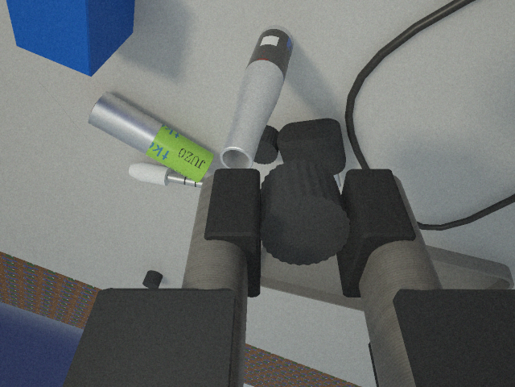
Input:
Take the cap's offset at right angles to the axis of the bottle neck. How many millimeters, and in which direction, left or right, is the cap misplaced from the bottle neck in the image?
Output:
18 mm, right

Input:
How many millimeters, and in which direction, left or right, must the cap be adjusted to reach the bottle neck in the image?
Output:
18 mm, left

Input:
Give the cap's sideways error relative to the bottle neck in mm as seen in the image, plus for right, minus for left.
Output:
+18 mm

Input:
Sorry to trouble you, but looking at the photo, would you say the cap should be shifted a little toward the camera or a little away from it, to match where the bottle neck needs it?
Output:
away

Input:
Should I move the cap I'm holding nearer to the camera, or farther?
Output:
I should move it farther.

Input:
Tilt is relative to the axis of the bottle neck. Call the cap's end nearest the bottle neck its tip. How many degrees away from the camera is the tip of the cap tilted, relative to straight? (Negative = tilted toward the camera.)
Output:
18°

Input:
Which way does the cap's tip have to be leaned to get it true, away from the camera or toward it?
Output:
Toward

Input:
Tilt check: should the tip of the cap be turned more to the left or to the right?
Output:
right

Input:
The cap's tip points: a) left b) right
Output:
a
